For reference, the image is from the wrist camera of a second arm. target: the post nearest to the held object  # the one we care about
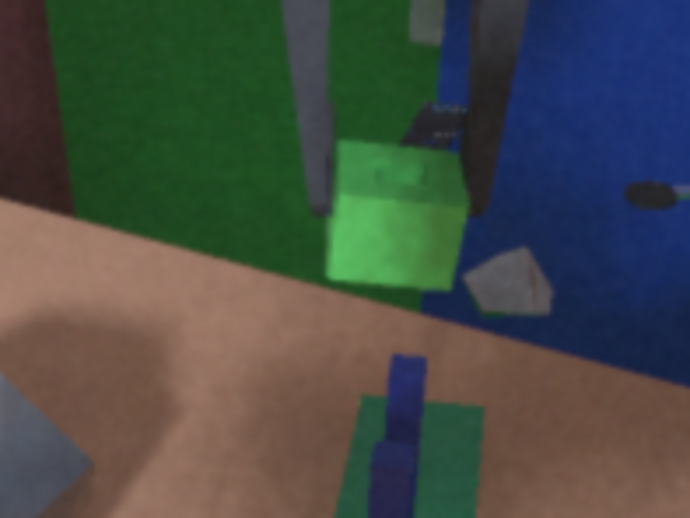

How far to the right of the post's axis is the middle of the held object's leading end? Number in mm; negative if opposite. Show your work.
Lower end at (387,255), post at (392,454)
Gap along the axis ≈ 40.6 mm
Pushed straight on, it lands at (377,437)
Its miss has a component of 16.5 px to the left
Scale that way ≈ 5.01 px/mm
Offset = 16.5 / 5.01 = 3.3 mm
So: -3.3
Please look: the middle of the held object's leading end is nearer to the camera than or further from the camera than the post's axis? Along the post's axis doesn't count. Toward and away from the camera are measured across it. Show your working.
Lower end at (387,255), post at (392,454)
Gap along the axis ≈ 40.6 mm
Pushed straight on, it lands at (377,437)
Its miss has a component of 16.0 px further from the camera
Scale that way ≈ 3.02 px/mm
Offset = 16.0 / 3.02 = 5.3 mm
So: further
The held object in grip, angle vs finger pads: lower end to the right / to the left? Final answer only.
left
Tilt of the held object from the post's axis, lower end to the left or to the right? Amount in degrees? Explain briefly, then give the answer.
Lower end at (387,255)
10 mm back along its center line: (395,203)
If it were straight, that would be at (390,202)
The difference has a component of 5.8 px to the right
At about 5.81 px/mm, that's 5.8 / 5.81 = 1.0 mm
Its rear end leans asin(1.0 / 10) = 6° that way, so its lower end points to the left
So: left, 6°
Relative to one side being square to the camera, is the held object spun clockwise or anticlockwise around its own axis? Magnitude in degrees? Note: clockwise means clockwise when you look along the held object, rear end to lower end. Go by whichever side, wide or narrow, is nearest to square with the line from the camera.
anticlockwise, 7°
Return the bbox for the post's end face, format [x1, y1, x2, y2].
[369, 440, 414, 468]
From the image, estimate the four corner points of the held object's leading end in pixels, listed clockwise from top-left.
(327,221), (441,232), (451,291), (327,279)
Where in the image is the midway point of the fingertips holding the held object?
(396,215)
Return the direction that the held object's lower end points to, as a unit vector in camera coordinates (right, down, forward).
[-0.10, 0.75, 0.66]
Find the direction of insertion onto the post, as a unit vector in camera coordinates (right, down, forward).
[0.00, 0.76, 0.65]
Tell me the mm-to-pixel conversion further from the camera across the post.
3.1
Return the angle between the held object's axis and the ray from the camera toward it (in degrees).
62°
